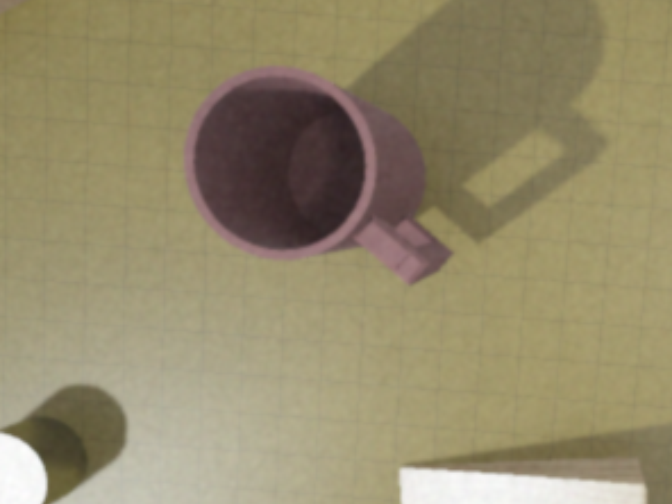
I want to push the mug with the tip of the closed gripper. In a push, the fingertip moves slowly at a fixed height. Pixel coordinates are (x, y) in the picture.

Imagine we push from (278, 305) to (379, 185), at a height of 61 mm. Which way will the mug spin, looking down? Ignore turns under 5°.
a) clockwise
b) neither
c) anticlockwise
c
